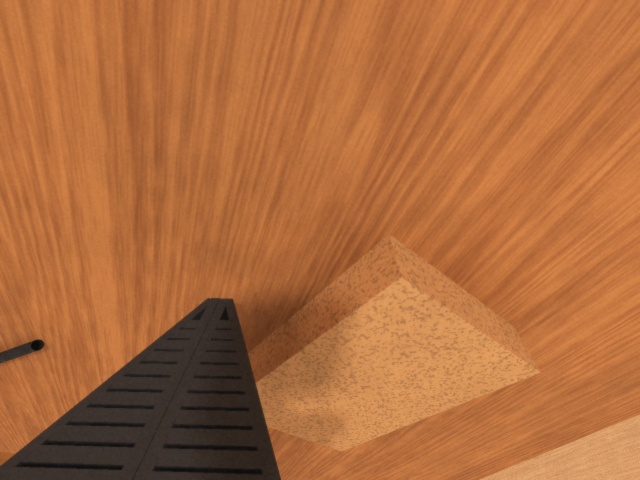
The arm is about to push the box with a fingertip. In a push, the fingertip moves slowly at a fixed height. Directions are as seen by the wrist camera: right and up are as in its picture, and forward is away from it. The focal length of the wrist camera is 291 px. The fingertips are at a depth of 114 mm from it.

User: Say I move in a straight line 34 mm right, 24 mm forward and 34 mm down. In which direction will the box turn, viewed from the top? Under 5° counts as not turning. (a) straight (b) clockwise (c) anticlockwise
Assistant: c

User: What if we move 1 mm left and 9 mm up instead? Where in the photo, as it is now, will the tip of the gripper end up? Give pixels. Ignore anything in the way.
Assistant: (220, 282)

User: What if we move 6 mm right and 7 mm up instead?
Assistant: (238, 288)

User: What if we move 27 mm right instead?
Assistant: (293, 306)

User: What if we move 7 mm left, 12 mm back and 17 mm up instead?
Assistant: (191, 264)

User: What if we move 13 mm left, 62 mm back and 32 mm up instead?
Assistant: (28, 202)
